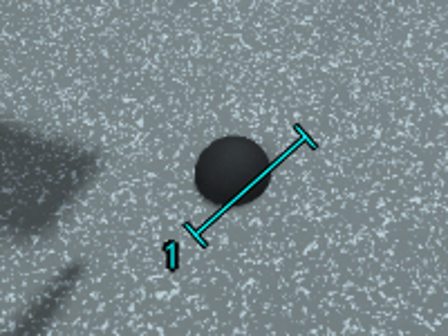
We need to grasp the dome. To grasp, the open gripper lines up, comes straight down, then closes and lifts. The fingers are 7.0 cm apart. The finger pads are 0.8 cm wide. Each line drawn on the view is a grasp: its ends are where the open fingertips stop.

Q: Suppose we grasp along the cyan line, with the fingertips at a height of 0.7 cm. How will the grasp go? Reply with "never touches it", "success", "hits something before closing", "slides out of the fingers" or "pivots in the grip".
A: slides out of the fingers
